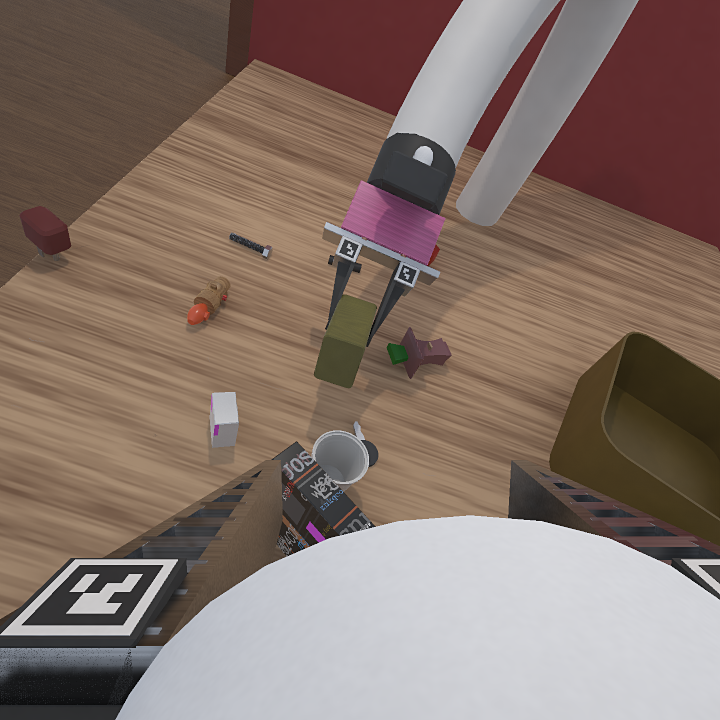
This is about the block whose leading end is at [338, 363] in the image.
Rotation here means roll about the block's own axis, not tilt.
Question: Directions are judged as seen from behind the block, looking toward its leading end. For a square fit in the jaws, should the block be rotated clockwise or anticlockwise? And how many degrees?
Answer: 6° anticlockwise
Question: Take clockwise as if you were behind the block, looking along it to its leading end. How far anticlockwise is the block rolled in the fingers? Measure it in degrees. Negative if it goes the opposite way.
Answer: -6
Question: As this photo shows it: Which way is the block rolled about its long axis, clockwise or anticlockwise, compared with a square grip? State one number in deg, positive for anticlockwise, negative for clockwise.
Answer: 6
